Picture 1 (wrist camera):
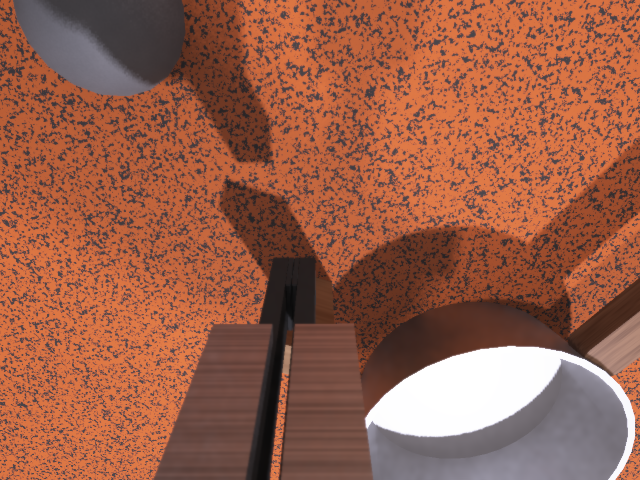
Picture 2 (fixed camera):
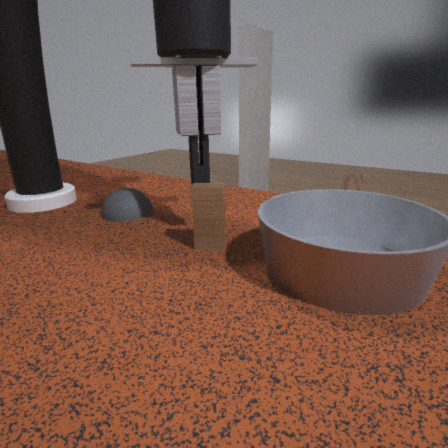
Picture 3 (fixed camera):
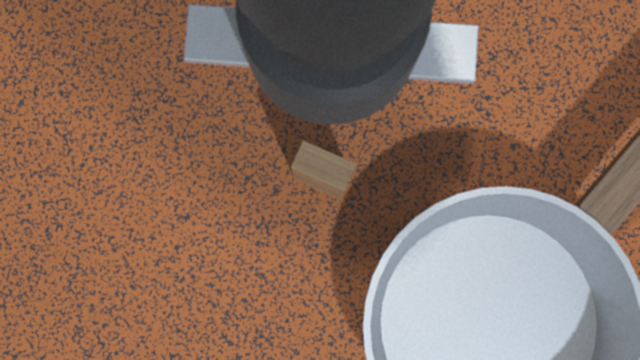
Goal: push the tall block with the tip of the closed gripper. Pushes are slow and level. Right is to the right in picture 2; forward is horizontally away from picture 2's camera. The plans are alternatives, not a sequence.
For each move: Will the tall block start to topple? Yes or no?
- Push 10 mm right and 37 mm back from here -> Yes
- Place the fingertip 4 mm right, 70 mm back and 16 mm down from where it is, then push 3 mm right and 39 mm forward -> Yes
